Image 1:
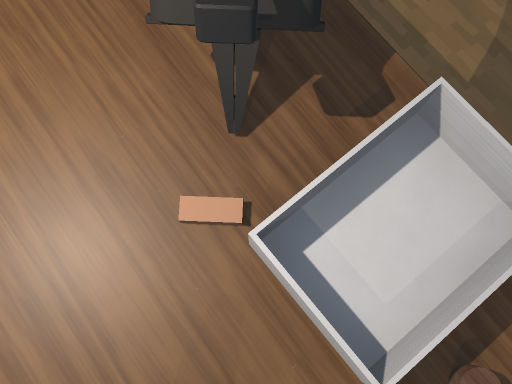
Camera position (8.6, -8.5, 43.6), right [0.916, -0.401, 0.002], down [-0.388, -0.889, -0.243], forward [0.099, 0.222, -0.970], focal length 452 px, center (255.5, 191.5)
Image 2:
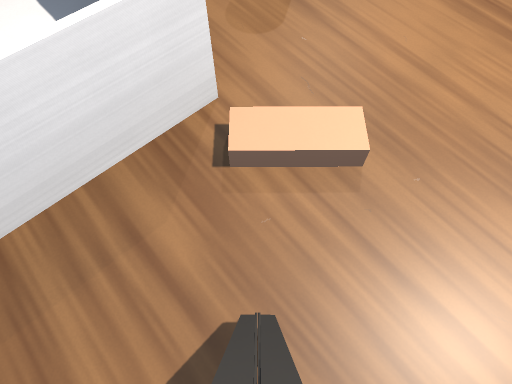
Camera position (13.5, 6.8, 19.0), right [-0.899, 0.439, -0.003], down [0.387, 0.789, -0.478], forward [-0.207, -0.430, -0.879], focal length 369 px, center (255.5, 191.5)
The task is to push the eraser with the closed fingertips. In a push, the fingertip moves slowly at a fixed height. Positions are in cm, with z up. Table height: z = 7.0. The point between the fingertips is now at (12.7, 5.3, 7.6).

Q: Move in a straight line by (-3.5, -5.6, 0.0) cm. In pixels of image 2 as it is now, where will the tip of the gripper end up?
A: (274, 142)

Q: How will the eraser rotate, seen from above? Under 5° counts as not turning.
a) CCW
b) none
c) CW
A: c

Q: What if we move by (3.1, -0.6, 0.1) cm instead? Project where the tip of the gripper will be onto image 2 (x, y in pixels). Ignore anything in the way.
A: (150, 354)
